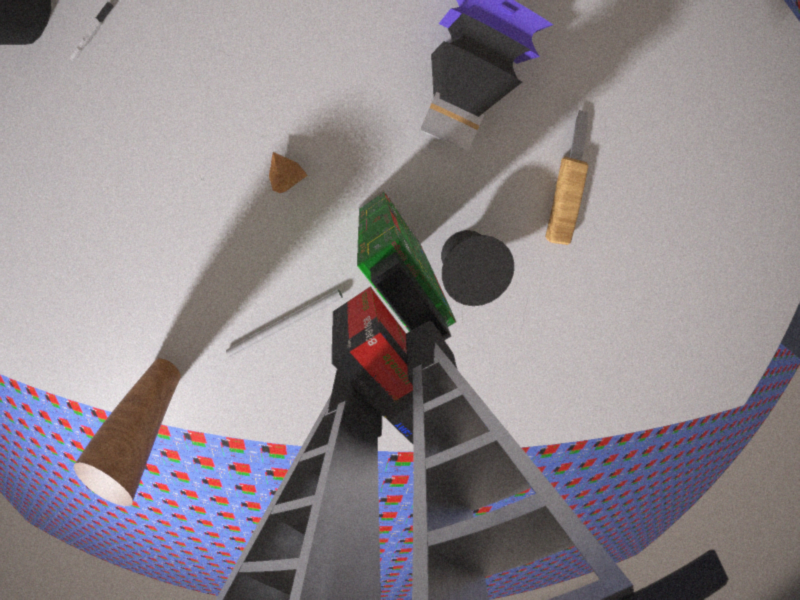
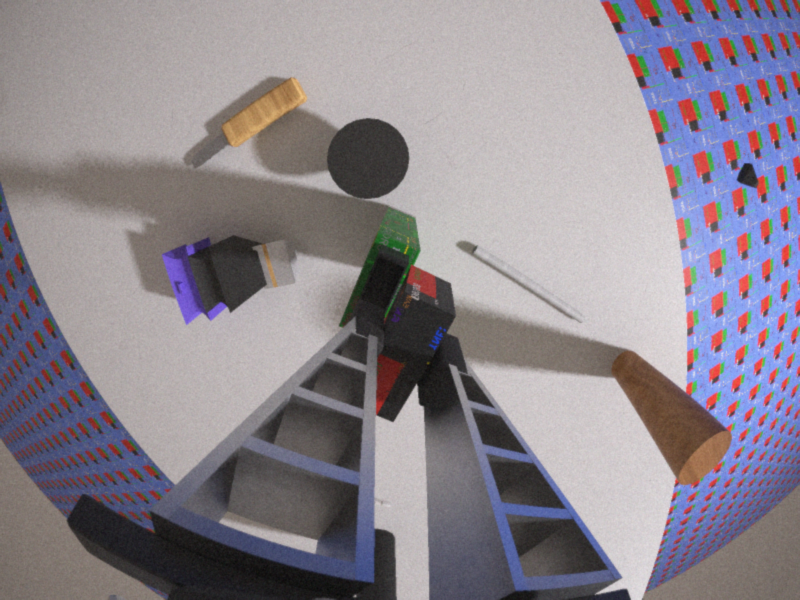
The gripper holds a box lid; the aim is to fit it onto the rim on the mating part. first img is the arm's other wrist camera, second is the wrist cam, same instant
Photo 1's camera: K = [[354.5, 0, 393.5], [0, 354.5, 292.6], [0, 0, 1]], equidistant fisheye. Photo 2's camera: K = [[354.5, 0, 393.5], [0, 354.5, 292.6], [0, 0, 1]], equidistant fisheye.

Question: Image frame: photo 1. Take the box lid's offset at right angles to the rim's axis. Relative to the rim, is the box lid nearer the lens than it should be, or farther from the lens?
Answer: Farther
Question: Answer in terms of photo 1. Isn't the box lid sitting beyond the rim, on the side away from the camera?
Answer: Yes
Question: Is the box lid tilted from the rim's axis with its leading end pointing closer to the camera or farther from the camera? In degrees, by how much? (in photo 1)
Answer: farther, 2 degrees
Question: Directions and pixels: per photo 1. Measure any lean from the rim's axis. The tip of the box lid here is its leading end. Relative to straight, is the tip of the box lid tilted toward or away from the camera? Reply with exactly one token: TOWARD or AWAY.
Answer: AWAY
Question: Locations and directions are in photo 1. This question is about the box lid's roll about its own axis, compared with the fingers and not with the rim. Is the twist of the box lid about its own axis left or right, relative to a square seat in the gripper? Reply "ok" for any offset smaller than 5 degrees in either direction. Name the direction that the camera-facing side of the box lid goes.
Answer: ok
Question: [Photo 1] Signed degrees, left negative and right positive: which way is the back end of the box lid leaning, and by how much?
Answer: +4°
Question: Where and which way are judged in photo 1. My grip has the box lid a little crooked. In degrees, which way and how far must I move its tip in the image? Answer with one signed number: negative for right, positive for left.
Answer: -4°
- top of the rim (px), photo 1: (413, 310)
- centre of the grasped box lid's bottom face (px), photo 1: (385, 341)
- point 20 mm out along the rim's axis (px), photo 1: (421, 339)
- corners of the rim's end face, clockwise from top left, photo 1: (370, 280), (398, 262), (451, 336), (426, 351)
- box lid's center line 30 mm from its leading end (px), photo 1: (397, 393)
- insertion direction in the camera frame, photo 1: [-0.08, -0.45, 0.89]
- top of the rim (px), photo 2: (375, 300)
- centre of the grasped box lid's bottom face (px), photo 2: (406, 322)
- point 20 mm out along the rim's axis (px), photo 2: (370, 321)
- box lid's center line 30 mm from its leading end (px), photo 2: (399, 361)
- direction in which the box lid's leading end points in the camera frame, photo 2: [0.11, -0.32, 0.94]
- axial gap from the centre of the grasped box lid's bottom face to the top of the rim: 8.7 mm
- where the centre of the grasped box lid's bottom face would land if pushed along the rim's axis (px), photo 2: (406, 313)
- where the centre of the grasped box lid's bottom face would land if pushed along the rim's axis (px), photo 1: (384, 328)
